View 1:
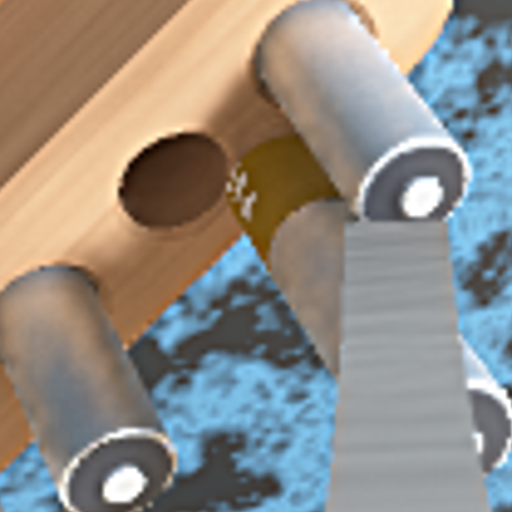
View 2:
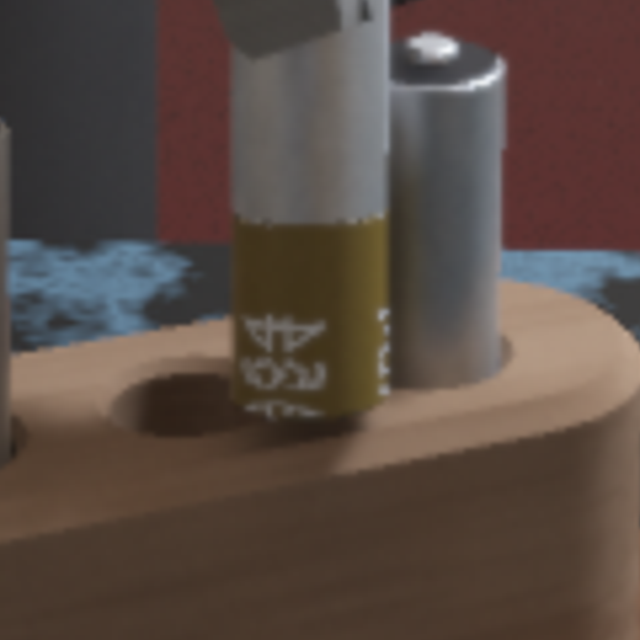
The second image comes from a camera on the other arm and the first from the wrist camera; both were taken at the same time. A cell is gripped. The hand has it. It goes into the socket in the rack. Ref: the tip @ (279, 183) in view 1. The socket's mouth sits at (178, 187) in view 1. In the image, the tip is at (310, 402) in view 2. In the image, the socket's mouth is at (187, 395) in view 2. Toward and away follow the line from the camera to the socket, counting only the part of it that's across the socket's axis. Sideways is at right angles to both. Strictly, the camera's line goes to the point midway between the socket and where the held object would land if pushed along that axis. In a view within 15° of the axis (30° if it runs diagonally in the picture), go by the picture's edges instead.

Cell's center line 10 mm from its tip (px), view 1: (312, 233)
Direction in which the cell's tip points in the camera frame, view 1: [-0.37, -0.43, 0.82]
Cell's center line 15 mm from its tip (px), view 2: (310, 183)
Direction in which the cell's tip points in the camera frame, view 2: [0.00, 1.00, 0.03]
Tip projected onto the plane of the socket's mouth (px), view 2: (310, 422)
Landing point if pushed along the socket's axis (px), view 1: (273, 174)
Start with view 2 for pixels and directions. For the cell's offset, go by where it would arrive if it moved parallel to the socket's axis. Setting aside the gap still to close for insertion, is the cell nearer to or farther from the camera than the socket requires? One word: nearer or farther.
nearer
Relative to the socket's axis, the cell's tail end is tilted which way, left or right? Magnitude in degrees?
0 degrees
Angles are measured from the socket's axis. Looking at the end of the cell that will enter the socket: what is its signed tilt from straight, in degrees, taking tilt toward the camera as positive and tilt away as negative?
11°
